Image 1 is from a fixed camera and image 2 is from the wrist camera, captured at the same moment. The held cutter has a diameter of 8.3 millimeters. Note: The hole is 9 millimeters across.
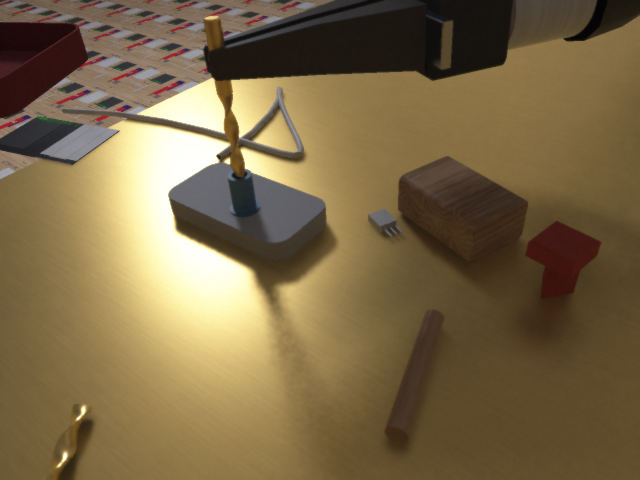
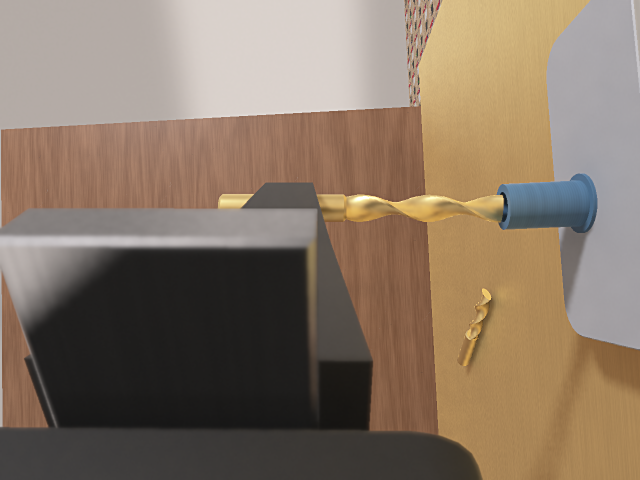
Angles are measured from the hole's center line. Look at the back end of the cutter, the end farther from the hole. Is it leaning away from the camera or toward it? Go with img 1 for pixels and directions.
Away
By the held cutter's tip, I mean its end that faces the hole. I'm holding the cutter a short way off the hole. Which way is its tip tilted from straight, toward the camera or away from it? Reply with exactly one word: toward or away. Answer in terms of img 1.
toward
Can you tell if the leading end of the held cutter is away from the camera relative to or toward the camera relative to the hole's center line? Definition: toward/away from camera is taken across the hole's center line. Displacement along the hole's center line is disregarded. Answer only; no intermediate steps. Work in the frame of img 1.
Toward
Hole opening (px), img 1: [239, 174]
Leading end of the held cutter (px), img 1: [239, 174]
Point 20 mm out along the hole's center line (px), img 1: [234, 143]
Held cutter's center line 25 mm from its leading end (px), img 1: [232, 133]
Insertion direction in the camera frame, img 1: [0.06, 0.78, 0.62]
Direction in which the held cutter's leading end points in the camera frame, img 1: [0.07, 0.81, 0.58]
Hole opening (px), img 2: [502, 207]
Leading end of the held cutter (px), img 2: [501, 208]
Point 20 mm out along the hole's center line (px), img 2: [435, 210]
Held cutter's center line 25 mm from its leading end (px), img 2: [418, 208]
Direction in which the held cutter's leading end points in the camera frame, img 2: [1.00, 0.00, -0.02]
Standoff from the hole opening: 0.0004 m
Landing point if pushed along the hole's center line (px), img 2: [502, 208]
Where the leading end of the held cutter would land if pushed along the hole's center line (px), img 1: [239, 175]
